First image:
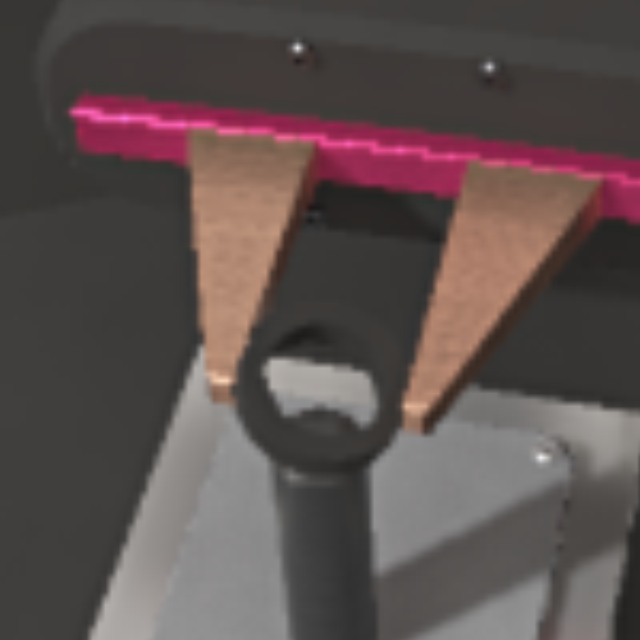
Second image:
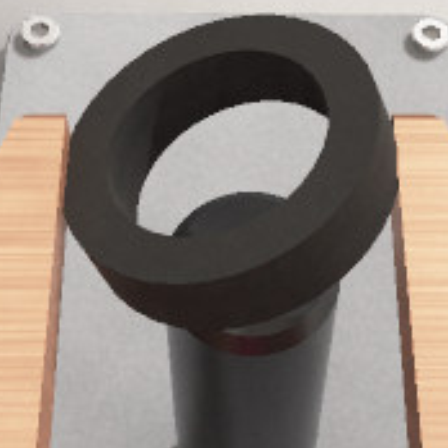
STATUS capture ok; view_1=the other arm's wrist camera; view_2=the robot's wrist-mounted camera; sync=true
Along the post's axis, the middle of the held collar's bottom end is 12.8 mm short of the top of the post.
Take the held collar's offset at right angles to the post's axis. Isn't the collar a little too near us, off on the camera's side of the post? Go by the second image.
No
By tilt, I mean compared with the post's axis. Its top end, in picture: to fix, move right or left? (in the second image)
right
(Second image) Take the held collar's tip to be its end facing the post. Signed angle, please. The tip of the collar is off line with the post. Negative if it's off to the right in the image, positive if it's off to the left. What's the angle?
-19°
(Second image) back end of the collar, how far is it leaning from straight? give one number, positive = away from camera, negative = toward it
+9°
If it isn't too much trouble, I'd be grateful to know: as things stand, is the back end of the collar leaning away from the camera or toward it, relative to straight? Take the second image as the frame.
Away
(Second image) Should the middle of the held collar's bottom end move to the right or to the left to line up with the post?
right
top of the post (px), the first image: (317, 441)
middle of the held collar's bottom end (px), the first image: (317, 397)
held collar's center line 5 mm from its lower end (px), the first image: (324, 383)
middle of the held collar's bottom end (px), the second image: (242, 188)
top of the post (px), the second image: (251, 264)
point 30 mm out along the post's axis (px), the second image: (256, 91)
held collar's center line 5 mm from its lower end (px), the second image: (223, 153)
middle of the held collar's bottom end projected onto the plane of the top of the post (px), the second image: (241, 254)
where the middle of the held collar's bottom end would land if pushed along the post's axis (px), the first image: (321, 447)
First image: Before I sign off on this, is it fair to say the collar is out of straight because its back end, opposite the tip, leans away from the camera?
No
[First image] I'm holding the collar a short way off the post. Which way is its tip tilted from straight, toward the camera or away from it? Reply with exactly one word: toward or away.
away
